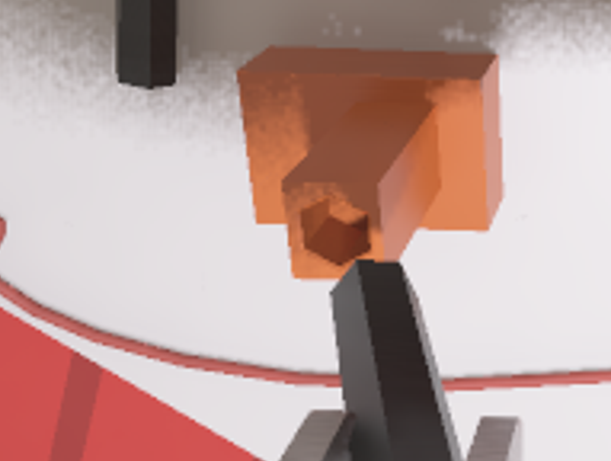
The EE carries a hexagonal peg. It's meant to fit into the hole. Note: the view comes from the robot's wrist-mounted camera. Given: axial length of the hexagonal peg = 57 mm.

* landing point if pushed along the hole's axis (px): [418, 220]
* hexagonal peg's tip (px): [374, 294]

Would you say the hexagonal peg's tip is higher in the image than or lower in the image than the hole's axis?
higher

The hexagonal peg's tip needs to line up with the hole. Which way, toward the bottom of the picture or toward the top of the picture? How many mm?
down, 2 mm

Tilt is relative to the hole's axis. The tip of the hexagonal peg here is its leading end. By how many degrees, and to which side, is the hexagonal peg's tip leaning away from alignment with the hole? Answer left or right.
20 degrees, left

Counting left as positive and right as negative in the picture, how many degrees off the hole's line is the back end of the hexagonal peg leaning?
-20°
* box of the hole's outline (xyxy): [299, 198, 369, 265]
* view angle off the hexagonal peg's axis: 25°

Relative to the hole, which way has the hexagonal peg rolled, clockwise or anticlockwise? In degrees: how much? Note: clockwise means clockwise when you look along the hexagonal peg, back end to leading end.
anticlockwise, 20°
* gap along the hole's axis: 28 mm
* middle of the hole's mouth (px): [334, 232]

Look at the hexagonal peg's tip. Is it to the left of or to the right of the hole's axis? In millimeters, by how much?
right, 14 mm

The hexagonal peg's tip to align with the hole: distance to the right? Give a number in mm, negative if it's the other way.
-14
